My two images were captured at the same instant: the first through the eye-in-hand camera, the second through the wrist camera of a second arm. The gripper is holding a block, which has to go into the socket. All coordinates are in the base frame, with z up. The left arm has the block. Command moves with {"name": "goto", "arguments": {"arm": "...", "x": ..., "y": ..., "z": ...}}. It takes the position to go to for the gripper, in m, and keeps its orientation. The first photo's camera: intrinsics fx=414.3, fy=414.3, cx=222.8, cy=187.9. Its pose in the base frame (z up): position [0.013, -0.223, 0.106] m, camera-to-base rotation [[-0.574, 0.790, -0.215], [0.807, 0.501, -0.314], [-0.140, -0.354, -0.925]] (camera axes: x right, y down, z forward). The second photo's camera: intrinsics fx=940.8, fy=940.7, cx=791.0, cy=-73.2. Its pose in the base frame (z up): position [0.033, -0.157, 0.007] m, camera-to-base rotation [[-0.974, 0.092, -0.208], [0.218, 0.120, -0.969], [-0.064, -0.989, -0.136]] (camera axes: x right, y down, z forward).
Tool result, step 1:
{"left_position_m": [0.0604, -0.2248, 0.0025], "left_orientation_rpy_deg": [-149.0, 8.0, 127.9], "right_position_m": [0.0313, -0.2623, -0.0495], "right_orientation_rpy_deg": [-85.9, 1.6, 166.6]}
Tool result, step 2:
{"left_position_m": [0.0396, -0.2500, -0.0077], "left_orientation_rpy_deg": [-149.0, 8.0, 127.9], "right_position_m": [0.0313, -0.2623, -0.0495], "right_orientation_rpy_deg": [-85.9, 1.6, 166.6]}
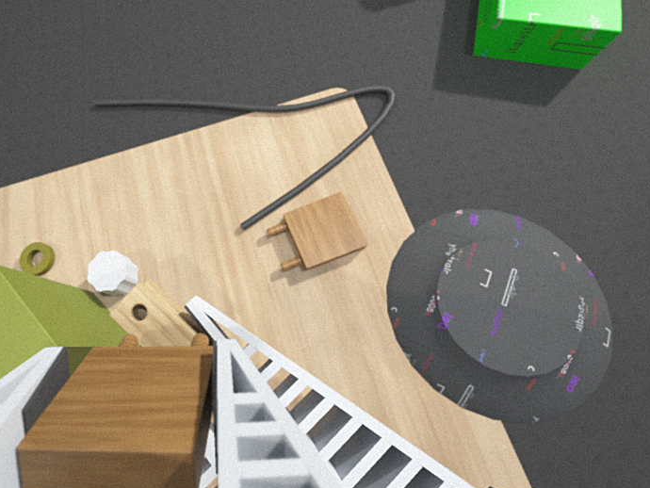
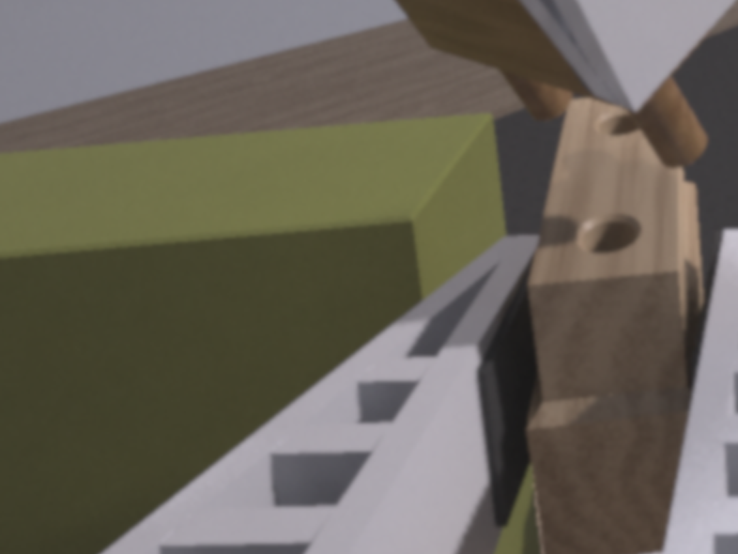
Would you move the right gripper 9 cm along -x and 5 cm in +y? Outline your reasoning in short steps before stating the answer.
Now at [0.0313, -0.2623, -0.0495]
Move by [-0.0900, 0.0500, 0.0000]
x: 0.0313 - 0.0900 = -0.0587
y: -0.2623 + 0.0500 = -0.2123
z: -0.0495 + 0.0000 = -0.0495
=> {"name": "goto", "arguments": {"arm": "right", "x": -0.0587, "y": -0.2123, "z": -0.0495}}
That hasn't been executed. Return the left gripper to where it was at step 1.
{"name": "goto", "arguments": {"arm": "left", "x": 0.0604, "y": -0.2248, "z": 0.0025}}
